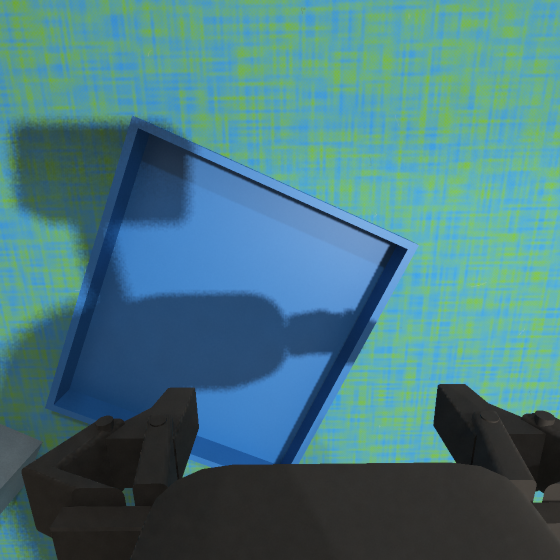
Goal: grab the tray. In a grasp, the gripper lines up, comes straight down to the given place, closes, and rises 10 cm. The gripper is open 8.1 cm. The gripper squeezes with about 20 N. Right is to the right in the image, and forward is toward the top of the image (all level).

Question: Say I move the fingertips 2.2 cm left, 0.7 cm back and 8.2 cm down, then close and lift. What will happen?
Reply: A finger hits the tray on the way in.
